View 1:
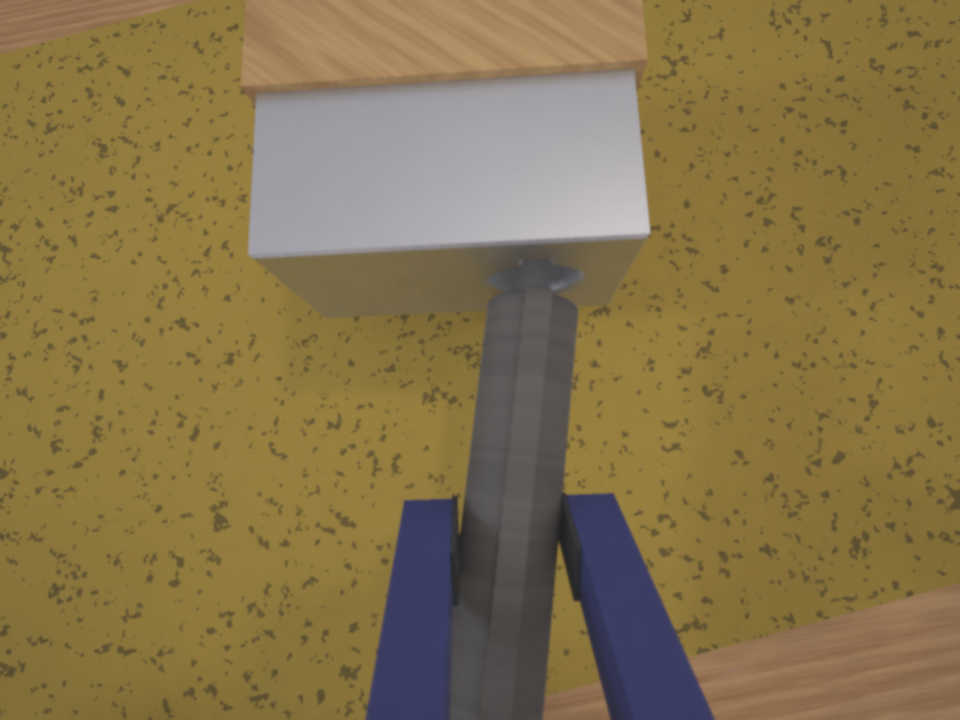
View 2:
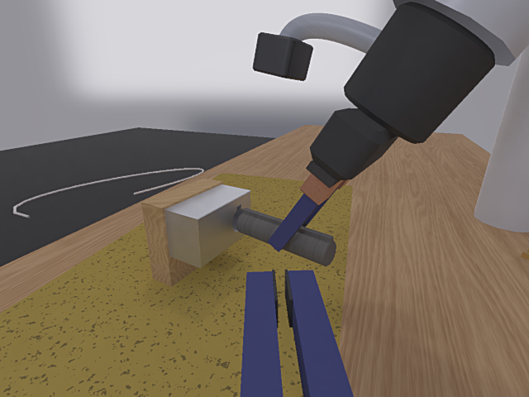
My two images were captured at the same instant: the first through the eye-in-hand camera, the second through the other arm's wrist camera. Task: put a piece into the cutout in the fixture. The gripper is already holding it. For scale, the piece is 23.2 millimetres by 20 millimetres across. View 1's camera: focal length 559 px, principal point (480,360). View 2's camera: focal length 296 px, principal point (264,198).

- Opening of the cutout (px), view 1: (534,282)
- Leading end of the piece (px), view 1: (533,304)
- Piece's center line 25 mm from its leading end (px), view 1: (521,416)
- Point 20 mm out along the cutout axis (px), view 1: (539,371)
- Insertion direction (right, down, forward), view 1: [-0.03, -0.98, 0.20]
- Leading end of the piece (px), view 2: (243,221)
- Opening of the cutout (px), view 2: (239,219)
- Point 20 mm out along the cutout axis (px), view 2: (258,224)
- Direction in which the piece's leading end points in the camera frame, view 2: [-0.78, -0.22, 0.58]
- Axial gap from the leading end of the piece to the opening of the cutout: 0.005 m
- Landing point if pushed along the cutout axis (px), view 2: (239,220)
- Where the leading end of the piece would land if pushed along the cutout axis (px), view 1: (532,284)
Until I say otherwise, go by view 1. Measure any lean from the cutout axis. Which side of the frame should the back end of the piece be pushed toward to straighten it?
Right
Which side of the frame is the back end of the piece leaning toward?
Left
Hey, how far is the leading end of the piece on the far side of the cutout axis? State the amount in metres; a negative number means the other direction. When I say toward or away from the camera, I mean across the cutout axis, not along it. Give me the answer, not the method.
0.001
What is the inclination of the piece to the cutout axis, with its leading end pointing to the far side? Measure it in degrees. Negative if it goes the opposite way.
1
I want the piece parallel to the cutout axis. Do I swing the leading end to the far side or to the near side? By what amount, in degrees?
1 deg to the near side
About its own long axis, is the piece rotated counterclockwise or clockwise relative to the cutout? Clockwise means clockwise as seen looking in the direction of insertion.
Clockwise
